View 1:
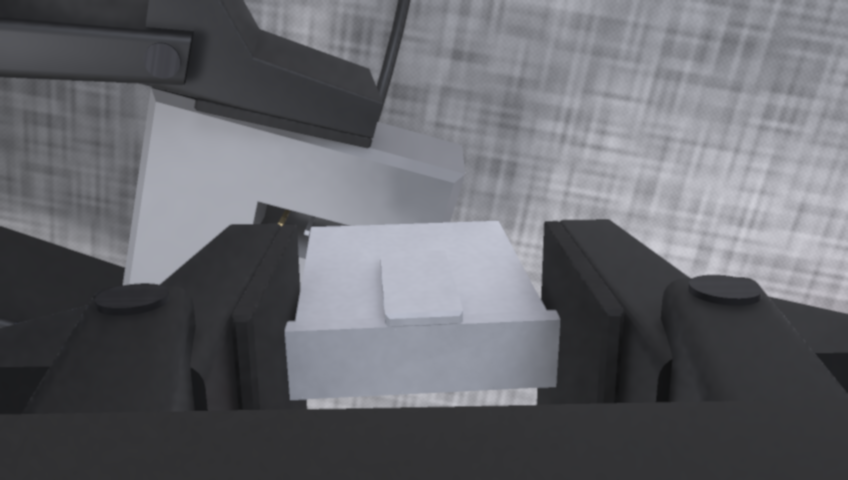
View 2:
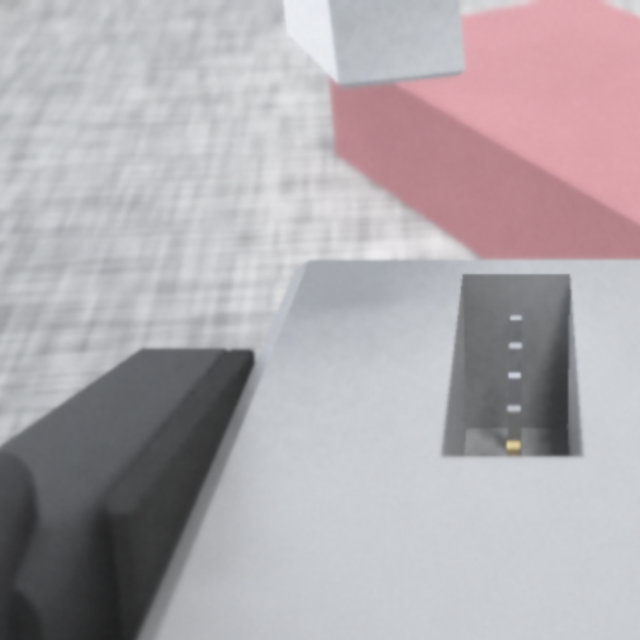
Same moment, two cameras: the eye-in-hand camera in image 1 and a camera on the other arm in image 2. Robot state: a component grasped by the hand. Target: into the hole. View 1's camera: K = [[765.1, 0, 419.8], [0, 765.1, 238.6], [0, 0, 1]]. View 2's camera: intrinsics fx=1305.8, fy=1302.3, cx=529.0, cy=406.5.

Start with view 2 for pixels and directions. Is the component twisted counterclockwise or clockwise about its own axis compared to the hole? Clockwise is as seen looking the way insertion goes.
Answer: counterclockwise
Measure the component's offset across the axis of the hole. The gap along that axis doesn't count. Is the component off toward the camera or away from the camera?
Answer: away from the camera
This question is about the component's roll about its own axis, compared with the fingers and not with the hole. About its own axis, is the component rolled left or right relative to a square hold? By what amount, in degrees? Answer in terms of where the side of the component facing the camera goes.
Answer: 0 degrees
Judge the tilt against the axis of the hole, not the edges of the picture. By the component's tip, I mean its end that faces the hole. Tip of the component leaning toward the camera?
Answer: Yes
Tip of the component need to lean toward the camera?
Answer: No
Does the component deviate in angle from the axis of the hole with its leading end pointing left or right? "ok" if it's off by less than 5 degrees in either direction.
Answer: ok
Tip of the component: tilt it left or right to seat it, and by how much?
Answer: Left by 3°
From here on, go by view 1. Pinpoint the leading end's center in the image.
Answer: [405, 247]
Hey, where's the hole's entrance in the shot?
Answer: [332, 243]
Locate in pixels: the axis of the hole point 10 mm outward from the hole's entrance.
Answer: [323, 271]
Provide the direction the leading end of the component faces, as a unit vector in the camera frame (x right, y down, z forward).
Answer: [-0.08, -0.35, 0.94]
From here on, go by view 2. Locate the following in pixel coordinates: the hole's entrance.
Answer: [514, 352]
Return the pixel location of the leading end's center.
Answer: [365, 54]
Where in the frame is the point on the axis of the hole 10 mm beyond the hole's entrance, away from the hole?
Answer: [513, 190]
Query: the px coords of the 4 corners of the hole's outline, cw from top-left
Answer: [462, 274], [570, 274], [583, 457], [440, 457]
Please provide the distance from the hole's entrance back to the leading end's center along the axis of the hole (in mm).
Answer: 15.3 mm
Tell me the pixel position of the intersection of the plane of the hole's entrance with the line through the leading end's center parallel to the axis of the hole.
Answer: [379, 289]
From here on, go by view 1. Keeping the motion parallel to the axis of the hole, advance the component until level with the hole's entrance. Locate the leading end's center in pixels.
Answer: [409, 206]
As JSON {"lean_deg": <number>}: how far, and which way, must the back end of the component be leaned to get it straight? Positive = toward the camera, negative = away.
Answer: {"lean_deg": -4}
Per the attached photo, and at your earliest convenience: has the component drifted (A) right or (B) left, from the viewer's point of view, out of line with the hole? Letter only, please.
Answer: A
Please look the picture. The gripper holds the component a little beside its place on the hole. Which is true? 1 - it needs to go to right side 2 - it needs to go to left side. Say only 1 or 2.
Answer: 2
